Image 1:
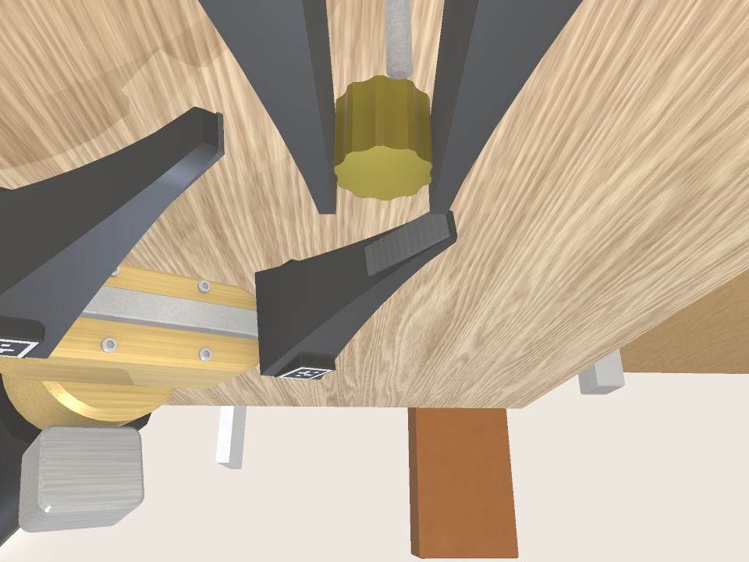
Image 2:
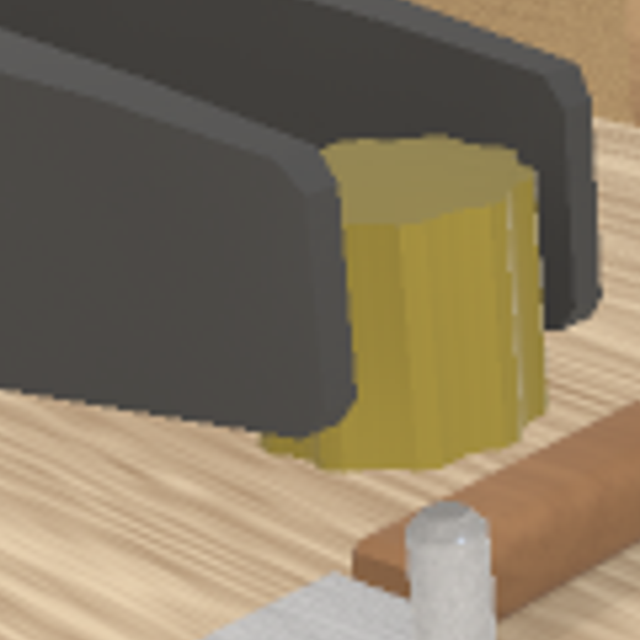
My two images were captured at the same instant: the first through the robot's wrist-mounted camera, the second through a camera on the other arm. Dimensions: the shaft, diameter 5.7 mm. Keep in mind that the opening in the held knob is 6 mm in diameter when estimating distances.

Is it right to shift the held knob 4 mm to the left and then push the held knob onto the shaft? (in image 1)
No. That move goes the wrong way. Move the held knob 4 mm to the right. Then slide it straight on.

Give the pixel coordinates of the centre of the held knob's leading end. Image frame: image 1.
[382, 108]

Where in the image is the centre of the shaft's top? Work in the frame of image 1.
[399, 75]

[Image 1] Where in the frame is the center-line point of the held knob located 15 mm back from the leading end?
[383, 170]

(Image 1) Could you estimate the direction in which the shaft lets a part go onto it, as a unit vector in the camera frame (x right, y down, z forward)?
[0.00, -0.93, 0.38]

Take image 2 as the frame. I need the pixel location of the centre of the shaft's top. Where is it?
[445, 511]

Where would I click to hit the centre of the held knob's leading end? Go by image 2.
[398, 412]

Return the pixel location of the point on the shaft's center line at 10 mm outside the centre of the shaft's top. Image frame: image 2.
[435, 375]

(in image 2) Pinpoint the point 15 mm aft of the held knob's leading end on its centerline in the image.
[381, 197]

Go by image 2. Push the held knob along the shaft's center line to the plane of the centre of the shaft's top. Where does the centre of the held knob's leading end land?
[408, 529]

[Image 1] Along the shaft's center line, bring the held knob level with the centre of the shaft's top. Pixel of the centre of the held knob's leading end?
[382, 76]
